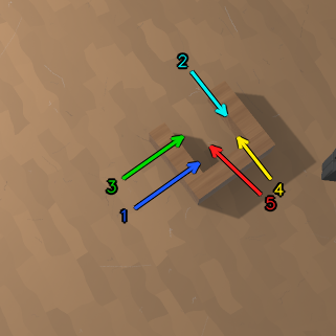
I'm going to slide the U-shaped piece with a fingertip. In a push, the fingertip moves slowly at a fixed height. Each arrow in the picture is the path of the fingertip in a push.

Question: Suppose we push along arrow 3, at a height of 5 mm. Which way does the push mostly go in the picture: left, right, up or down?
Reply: right

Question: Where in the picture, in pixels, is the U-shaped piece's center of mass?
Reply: (215, 149)

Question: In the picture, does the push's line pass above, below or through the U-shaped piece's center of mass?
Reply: Above it

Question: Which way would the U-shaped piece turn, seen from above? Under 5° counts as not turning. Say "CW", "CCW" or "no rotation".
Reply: CW
